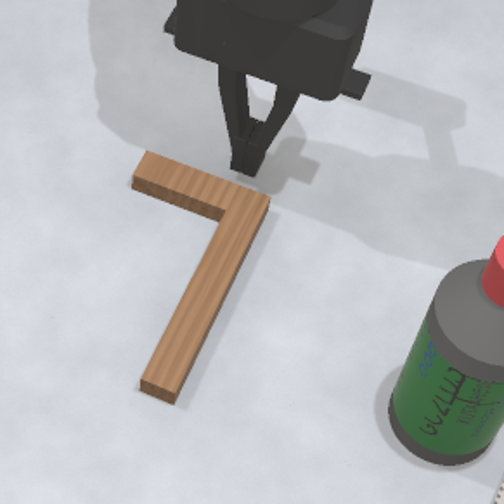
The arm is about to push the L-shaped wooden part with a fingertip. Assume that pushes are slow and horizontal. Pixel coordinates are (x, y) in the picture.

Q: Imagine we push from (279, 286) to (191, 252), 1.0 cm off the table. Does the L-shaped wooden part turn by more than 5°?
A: No.
